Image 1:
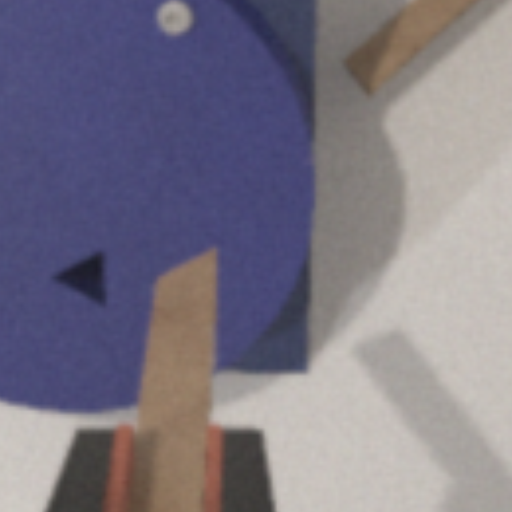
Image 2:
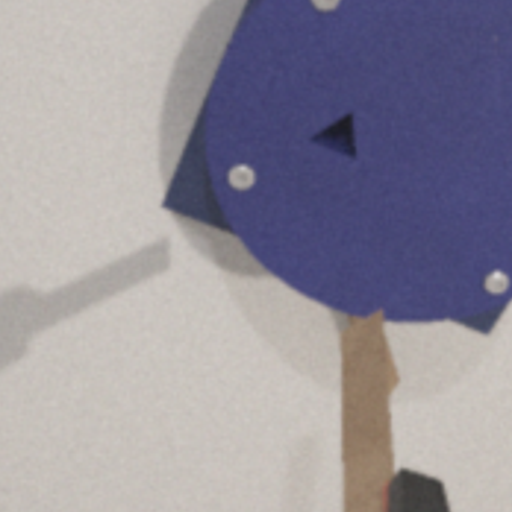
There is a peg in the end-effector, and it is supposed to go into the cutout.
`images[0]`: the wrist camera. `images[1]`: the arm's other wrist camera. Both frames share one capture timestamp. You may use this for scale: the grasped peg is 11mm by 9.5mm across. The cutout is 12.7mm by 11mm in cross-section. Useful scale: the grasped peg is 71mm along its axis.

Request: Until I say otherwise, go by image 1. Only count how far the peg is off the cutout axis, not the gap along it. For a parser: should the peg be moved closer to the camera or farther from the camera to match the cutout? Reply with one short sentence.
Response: It should be moved farther from the camera.
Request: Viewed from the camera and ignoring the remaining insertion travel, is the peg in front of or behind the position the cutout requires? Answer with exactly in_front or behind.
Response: in_front
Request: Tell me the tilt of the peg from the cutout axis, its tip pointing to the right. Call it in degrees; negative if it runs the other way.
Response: -1
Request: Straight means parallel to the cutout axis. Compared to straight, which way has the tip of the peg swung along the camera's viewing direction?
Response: Away from the camera
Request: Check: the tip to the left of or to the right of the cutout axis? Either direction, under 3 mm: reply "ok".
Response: right
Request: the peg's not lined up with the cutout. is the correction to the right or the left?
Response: to the left
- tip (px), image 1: [196, 278]
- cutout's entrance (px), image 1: [86, 278]
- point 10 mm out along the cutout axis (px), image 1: [78, 302]
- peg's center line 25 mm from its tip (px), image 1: [190, 352]
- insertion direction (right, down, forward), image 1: [0.03, -0.35, 0.93]
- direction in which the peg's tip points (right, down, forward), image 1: [0.00, -0.33, 0.94]
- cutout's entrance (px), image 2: [338, 137]
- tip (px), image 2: [369, 330]
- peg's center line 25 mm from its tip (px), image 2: [373, 406]
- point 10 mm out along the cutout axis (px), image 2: [338, 153]
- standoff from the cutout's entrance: 36.4 mm
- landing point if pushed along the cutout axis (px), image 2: [366, 248]
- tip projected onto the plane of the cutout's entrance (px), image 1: [208, 191]
